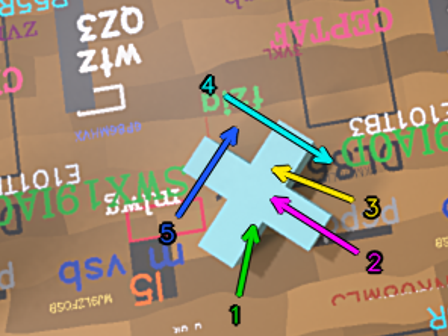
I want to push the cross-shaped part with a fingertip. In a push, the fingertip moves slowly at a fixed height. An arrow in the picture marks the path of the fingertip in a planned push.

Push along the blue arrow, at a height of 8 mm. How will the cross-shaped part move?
It slides, and turns clockwise by about 45° (seen from above).
